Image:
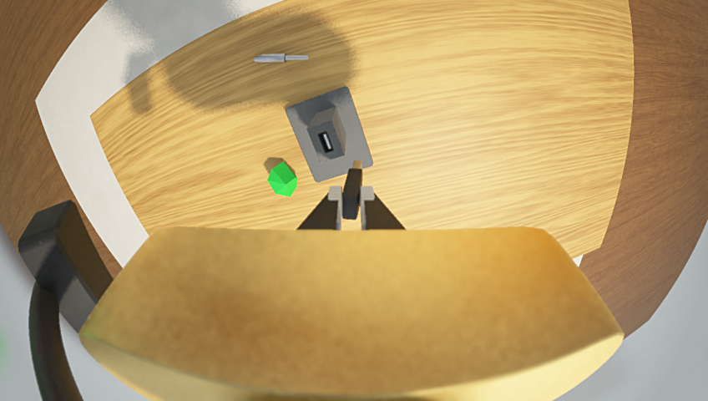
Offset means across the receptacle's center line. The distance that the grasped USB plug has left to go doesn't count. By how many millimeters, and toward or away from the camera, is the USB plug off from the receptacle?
11 mm away from the camera.
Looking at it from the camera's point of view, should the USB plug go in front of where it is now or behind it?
front
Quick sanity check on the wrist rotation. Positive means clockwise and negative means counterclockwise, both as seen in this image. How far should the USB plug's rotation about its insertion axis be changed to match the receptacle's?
-18.4°
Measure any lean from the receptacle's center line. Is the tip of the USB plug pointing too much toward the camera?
Yes
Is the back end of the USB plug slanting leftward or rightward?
It slants leftward.
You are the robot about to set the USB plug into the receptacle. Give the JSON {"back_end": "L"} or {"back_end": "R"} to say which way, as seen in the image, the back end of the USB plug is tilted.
{"back_end": "L"}
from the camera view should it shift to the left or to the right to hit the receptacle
to the left
